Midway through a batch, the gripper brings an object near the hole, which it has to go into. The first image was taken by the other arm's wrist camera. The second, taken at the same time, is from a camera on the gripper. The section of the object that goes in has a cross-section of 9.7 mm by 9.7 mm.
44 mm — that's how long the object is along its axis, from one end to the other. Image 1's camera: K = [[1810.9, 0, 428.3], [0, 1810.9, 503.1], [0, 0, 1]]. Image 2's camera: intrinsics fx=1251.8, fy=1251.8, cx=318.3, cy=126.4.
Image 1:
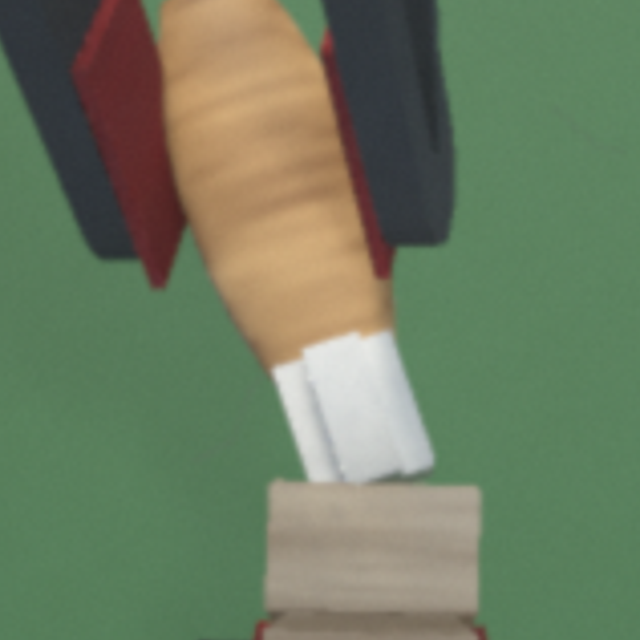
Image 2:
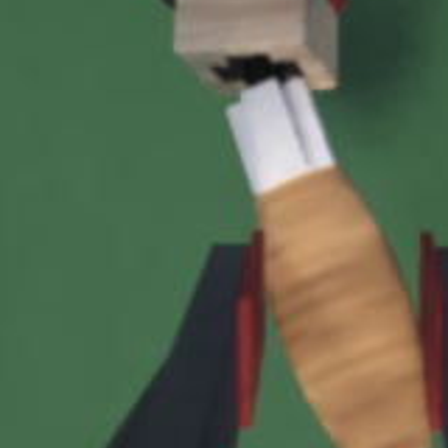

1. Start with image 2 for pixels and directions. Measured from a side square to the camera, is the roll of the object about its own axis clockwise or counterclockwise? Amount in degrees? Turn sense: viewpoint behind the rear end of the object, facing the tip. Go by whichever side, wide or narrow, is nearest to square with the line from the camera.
Counterclockwise, 8°
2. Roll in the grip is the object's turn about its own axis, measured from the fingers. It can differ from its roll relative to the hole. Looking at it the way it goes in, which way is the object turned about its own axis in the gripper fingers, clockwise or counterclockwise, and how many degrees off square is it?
13° counterclockwise
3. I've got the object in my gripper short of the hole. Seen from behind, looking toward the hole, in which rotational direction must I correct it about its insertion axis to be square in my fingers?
Clockwise
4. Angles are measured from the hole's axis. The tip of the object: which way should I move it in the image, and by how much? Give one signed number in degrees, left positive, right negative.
-19°
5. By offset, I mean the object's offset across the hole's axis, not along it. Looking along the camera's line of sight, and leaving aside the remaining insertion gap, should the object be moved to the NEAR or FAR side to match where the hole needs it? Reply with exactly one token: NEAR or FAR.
NEAR
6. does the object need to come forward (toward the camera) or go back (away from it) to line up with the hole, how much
forward, 4.4 mm
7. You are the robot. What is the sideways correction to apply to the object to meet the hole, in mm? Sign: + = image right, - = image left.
-1.3 mm
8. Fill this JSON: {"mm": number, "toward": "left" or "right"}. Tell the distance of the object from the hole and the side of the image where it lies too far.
{"mm": 1.3, "toward": "right"}
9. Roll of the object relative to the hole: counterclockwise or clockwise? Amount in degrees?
Clockwise, 1°
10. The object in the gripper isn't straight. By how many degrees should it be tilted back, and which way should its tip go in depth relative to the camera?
6°, tip toward the camera
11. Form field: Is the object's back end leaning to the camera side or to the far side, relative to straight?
The back end leans 6° to the camera side.
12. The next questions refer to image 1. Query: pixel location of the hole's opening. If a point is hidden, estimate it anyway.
(375, 500)
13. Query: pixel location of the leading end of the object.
(377, 489)
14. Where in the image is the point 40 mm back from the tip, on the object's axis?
(224, 36)
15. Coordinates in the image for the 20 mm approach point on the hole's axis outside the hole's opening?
(382, 248)
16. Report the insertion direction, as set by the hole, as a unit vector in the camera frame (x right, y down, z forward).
[-0.02, 0.98, -0.17]
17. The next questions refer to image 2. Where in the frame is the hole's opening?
(258, 71)
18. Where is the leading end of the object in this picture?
(268, 99)
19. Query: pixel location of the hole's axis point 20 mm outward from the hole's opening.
(252, 239)
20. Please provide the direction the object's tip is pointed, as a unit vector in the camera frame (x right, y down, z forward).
[-0.32, -0.87, 0.38]
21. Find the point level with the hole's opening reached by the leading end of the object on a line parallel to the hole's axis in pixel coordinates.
(268, 85)
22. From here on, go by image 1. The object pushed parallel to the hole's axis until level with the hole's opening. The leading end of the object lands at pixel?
(377, 511)
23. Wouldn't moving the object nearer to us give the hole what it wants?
Yes
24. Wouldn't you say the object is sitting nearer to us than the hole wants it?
No
